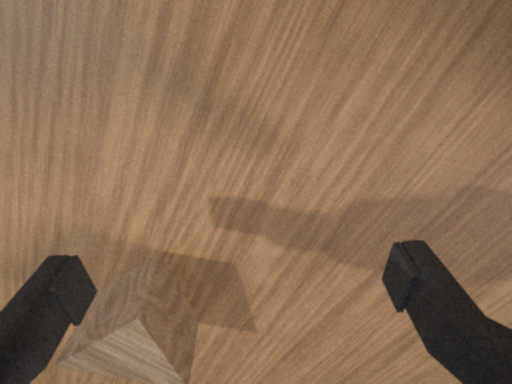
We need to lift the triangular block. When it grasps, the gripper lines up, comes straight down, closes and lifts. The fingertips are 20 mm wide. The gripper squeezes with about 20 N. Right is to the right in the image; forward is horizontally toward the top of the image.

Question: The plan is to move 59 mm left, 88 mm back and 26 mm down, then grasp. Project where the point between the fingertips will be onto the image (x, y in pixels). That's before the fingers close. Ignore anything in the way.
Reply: (145, 334)

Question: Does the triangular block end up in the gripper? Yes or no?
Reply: Yes

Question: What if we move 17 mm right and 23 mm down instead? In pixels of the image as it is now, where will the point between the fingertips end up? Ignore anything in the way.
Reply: (279, 224)

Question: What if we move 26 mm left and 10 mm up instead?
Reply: (158, 290)
